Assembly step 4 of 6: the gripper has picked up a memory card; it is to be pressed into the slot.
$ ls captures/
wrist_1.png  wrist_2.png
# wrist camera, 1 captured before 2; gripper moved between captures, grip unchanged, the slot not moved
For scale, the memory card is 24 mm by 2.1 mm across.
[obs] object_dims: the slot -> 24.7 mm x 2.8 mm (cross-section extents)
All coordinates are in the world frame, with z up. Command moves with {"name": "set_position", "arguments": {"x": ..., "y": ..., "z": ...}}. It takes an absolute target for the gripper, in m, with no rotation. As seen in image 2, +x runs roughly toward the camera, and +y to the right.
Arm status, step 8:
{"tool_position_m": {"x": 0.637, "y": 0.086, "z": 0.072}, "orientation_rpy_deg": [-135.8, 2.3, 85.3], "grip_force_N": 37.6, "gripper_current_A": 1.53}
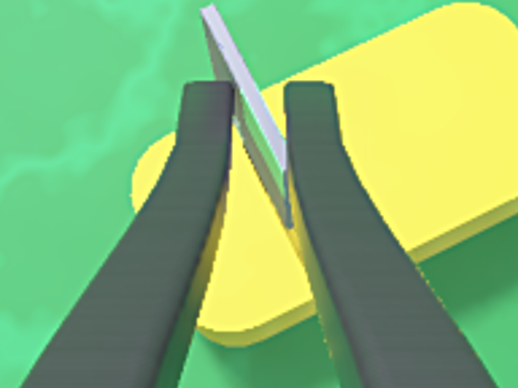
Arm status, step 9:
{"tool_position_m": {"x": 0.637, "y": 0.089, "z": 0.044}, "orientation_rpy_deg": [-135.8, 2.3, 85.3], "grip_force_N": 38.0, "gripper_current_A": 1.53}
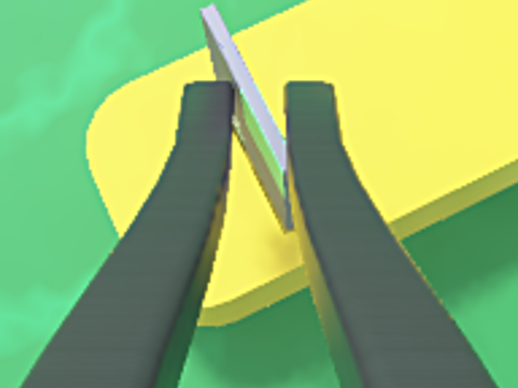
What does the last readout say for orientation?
[-135.8, 2.3, 85.3]
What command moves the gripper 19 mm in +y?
{"name": "set_position", "arguments": {"x": 0.637, "y": 0.108, "z": 0.044}}
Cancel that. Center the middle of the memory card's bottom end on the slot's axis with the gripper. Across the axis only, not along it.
{"name": "set_position", "arguments": {"x": 0.637, "y": 0.089, "z": 0.044}}
